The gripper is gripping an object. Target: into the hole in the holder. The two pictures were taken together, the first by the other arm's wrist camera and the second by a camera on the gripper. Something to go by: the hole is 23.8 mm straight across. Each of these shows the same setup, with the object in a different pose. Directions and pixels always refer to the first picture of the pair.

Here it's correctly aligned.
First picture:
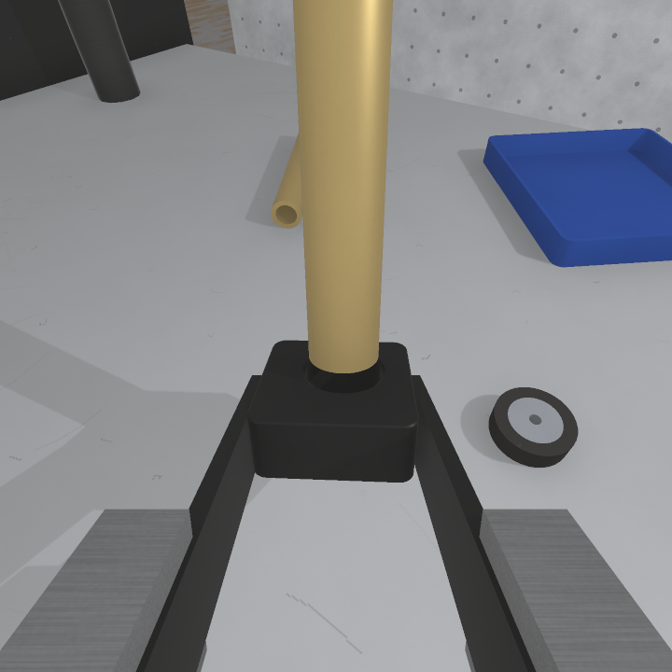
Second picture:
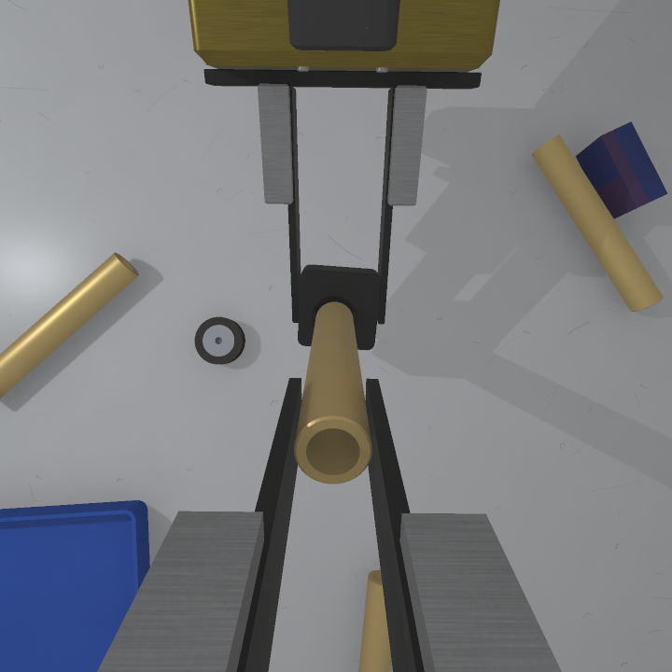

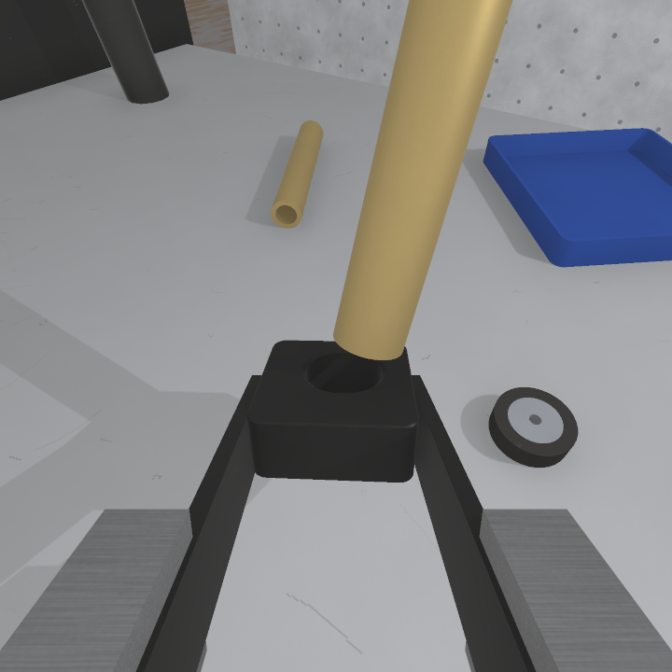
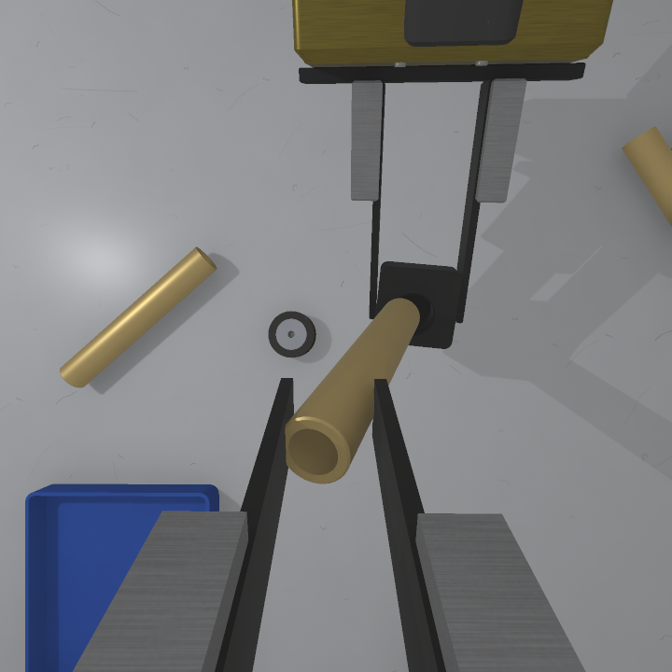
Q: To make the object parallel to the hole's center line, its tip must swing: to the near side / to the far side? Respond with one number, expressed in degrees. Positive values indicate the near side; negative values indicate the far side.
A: -2

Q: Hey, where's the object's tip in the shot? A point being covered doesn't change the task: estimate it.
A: (368, 341)

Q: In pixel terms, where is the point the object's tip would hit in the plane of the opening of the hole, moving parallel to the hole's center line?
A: (367, 371)

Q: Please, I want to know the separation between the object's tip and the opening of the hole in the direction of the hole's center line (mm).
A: 10.4 mm

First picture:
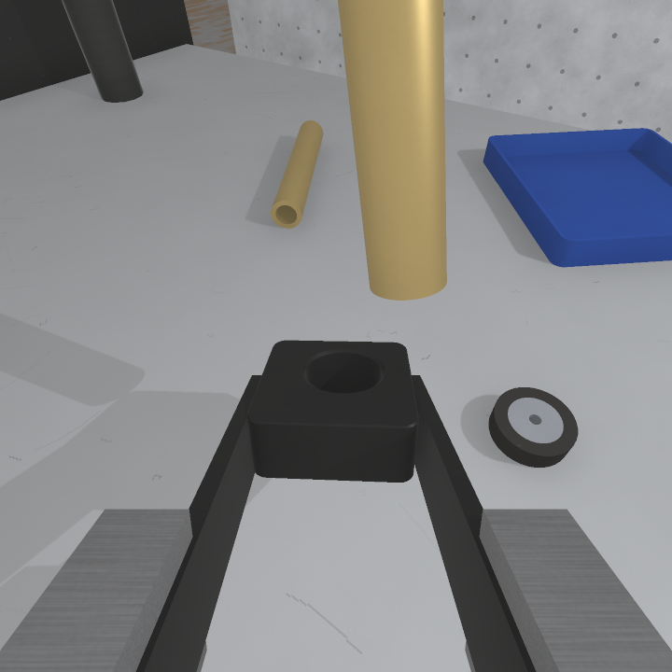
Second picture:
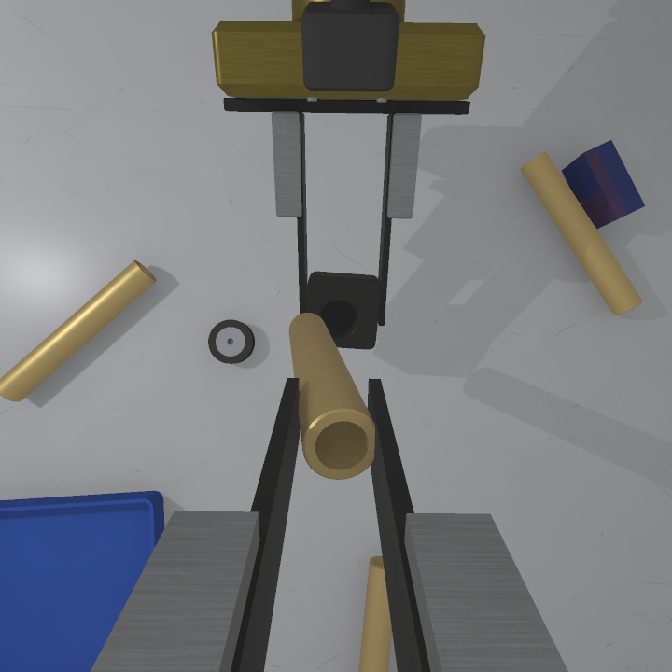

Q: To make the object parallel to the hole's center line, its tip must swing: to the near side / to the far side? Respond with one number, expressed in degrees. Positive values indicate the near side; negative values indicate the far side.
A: 3

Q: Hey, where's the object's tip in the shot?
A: (407, 283)

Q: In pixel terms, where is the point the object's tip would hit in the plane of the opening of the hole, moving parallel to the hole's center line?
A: (401, 369)

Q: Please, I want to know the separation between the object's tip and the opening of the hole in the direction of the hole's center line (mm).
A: 28.1 mm

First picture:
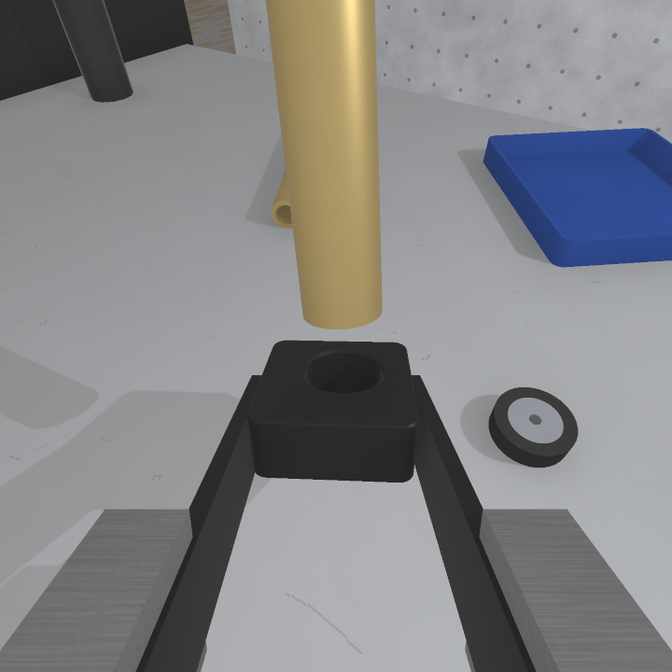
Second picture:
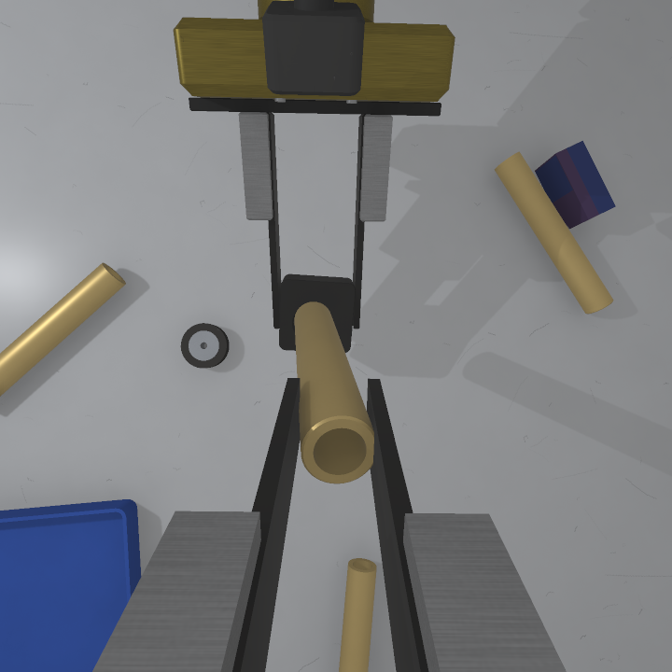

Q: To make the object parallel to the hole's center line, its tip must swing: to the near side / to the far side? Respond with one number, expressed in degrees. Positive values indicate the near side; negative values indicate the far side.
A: 0

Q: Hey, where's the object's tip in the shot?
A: (342, 311)

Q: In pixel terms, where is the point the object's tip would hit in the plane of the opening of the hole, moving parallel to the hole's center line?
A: (342, 385)

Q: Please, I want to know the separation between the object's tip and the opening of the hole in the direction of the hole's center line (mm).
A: 23.4 mm

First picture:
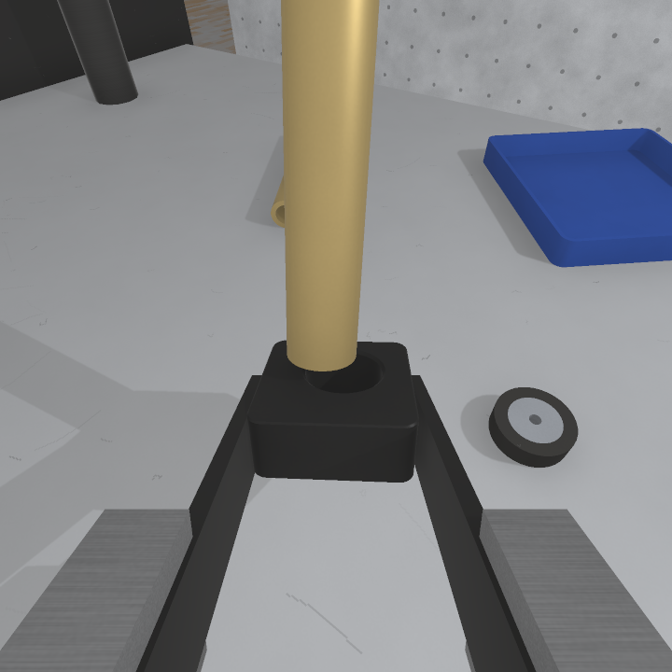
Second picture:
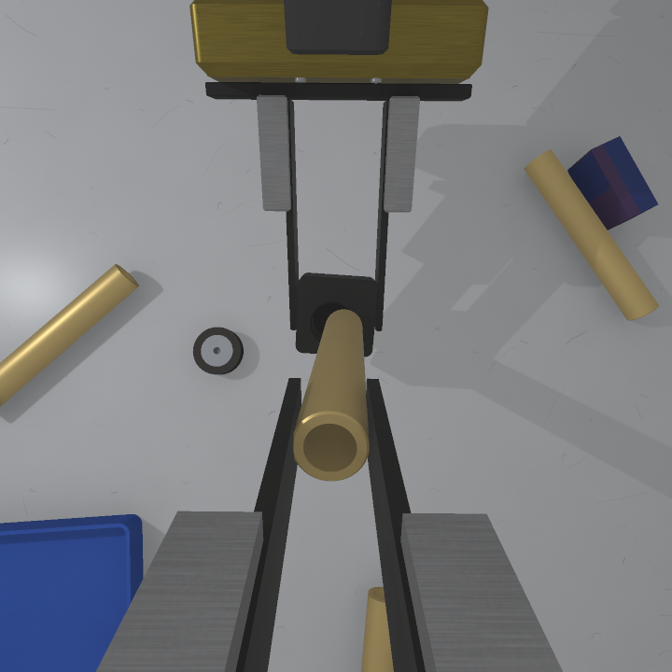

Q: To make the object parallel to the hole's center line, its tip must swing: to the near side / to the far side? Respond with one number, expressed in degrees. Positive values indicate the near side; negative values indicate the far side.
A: -1

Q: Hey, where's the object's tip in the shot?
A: (321, 353)

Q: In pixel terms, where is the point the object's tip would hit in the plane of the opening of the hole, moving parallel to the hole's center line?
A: (322, 368)

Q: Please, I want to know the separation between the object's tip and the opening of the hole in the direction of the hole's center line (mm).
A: 5.3 mm

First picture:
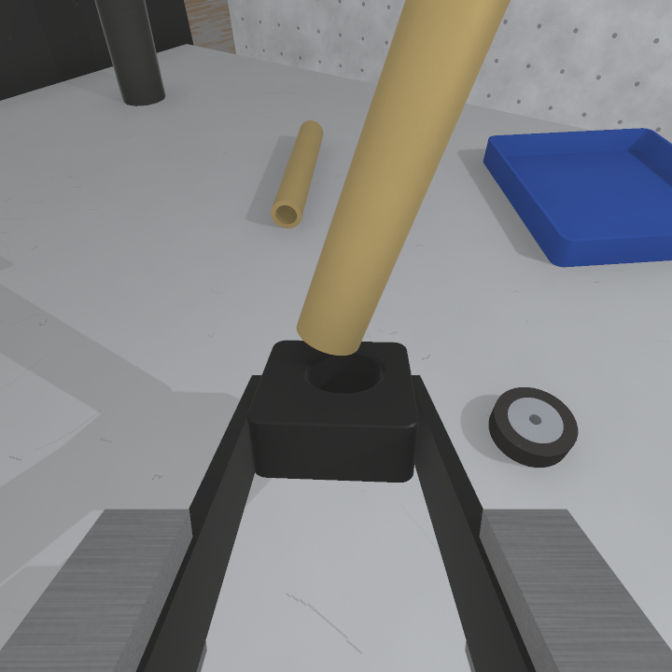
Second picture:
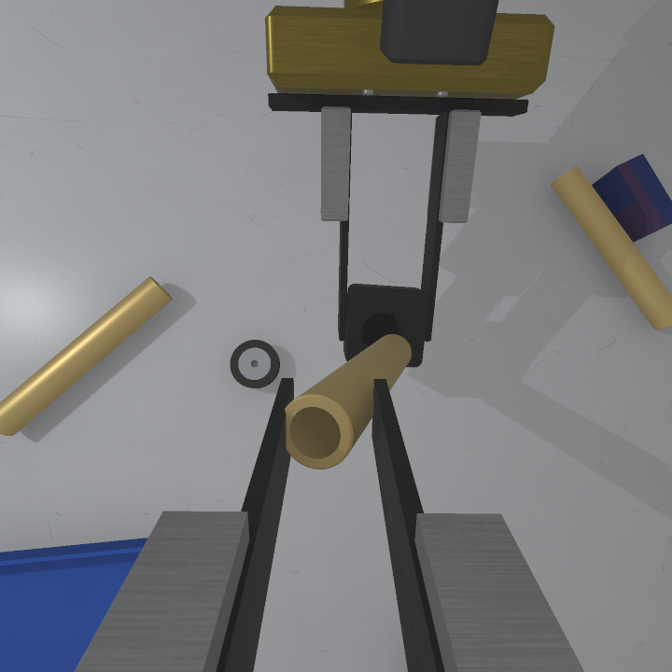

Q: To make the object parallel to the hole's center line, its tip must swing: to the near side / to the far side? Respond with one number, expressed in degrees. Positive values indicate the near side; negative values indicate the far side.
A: 4

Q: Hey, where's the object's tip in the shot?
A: (328, 335)

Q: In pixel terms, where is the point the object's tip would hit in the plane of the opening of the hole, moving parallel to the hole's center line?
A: (328, 354)

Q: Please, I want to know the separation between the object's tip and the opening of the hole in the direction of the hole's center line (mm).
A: 7.3 mm
